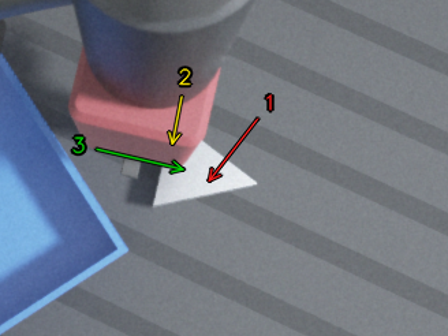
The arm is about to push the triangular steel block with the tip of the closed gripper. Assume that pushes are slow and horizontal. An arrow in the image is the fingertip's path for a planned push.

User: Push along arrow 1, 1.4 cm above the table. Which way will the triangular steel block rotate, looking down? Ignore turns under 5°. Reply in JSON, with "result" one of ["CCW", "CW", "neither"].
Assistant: {"result": "CW"}
